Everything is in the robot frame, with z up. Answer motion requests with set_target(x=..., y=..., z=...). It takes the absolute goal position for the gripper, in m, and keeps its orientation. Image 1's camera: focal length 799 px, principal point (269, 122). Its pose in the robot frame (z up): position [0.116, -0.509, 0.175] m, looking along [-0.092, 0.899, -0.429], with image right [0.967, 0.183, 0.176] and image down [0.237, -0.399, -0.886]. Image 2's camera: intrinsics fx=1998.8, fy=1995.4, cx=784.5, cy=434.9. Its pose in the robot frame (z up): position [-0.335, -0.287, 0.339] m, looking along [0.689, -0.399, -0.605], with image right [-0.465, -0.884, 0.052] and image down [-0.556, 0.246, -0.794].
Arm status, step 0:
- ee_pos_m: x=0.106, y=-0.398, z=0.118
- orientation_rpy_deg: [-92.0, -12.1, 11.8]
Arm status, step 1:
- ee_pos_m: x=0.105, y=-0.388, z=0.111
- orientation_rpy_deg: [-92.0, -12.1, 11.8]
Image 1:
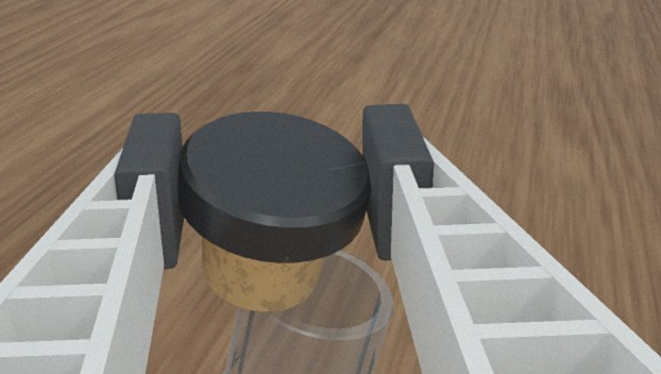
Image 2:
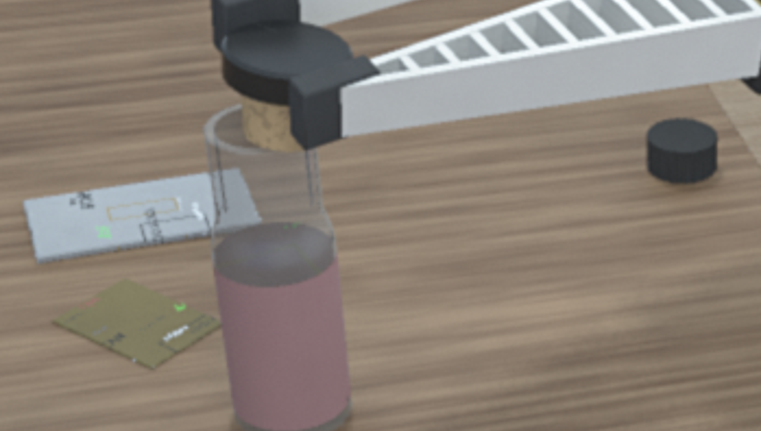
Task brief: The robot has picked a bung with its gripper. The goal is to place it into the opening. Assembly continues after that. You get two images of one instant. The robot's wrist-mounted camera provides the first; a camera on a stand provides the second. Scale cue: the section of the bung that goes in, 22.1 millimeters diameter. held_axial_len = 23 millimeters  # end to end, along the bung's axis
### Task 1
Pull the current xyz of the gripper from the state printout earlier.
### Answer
x=0.105, y=-0.388, z=0.111
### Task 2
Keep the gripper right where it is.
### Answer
set_target(x=0.105, y=-0.388, z=0.111)
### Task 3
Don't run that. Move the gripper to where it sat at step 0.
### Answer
set_target(x=0.106, y=-0.398, z=0.118)
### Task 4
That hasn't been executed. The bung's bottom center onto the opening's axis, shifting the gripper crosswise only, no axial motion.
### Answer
set_target(x=0.116, y=-0.384, z=0.111)
